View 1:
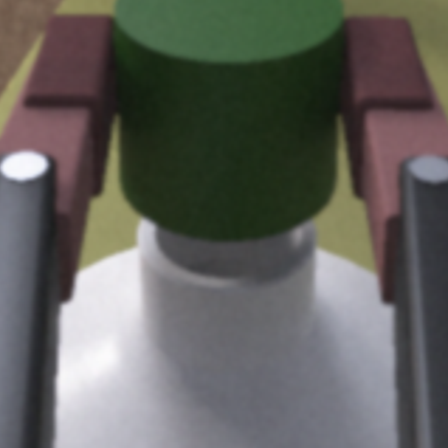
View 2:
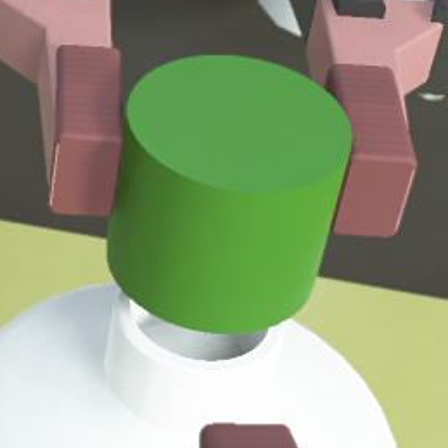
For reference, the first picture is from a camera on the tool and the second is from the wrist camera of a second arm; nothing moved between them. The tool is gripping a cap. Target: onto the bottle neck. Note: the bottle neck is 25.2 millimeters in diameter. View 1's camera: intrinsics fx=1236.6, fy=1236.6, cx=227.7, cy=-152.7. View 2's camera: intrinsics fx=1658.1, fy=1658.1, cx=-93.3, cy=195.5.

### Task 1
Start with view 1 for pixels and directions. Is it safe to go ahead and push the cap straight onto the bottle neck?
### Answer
Yes. It's lined up and straight, so guide it straight on.
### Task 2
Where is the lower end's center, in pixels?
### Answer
[227, 175]
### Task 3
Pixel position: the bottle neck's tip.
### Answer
[227, 230]
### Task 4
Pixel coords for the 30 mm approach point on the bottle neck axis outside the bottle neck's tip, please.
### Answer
[228, 39]
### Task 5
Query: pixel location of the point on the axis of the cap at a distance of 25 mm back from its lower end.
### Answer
[228, 11]
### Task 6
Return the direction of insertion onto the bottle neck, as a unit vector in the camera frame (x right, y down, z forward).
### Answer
[-0.01, 0.94, 0.33]
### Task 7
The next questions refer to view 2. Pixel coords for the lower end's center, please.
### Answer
[209, 261]
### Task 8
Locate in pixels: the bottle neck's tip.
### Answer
[199, 310]
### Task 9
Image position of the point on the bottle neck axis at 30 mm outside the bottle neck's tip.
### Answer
[232, 153]
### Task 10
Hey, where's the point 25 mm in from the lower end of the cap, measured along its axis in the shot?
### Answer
[237, 125]
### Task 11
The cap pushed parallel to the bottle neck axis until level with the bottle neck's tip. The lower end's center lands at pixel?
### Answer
[199, 308]
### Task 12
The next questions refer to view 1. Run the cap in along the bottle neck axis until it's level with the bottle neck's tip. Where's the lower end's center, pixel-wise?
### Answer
[227, 232]
